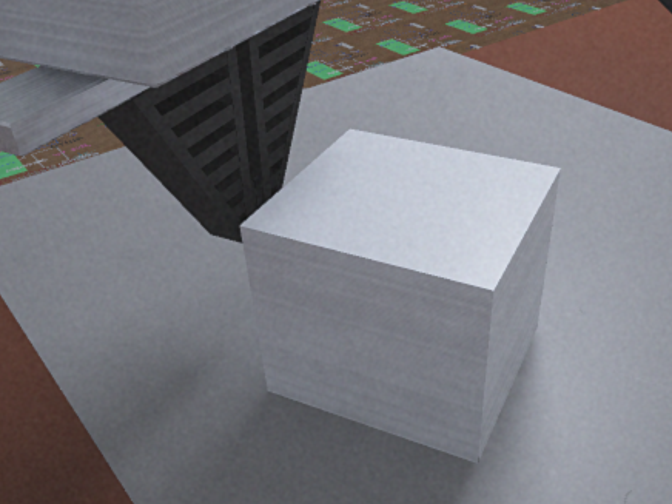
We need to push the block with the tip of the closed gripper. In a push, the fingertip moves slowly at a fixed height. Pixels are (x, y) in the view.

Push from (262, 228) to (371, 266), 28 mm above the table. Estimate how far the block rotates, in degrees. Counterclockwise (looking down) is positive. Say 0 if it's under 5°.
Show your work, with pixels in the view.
In the view, it goes mostly right.
The center of mass is at (408, 283). Projected to the push's height, it's at (408, 277).
The push's line passes through the center of mass.
Pushing right, through the center of mass, slides it with almost no turn.
Answer: 0
